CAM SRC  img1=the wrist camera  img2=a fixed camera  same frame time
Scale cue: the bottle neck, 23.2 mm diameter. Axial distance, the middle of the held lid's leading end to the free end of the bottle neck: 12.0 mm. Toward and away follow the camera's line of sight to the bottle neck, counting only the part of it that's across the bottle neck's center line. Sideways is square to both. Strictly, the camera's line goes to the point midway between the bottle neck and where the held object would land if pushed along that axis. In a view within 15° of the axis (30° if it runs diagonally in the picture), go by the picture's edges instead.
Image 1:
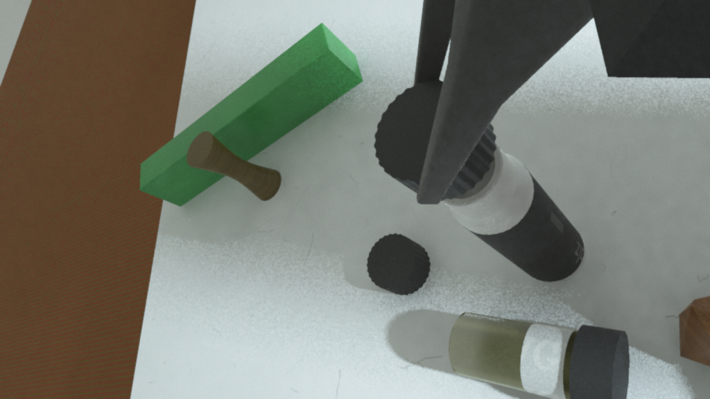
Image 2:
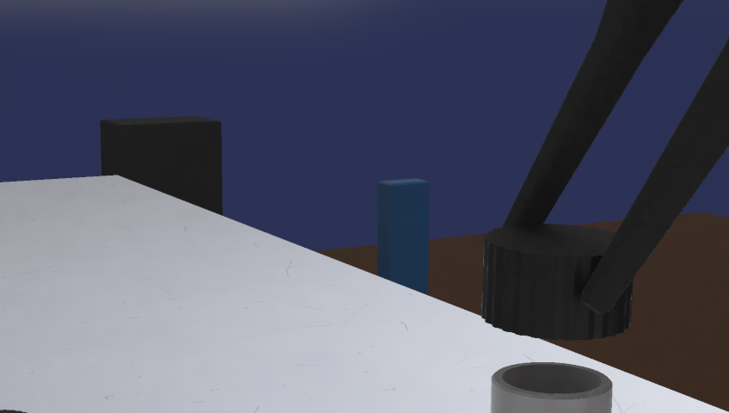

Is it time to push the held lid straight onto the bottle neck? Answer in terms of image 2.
Yes. It's lined up and straight, so guide it straight on.
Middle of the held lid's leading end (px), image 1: [447, 152]
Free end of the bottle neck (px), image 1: [464, 168]
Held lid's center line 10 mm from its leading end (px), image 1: [430, 137]
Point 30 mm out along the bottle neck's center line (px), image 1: [414, 122]
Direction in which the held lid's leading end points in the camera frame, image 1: [0.58, 0.31, 0.75]
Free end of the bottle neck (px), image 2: [551, 378]
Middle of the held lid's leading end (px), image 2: [555, 318]
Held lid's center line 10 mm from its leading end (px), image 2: [557, 267]
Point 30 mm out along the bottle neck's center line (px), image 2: [556, 225]
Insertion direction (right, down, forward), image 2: [-0.01, 0.99, 0.16]
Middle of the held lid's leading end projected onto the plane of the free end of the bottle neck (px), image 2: [553, 378]
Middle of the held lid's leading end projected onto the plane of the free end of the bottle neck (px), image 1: [464, 169]
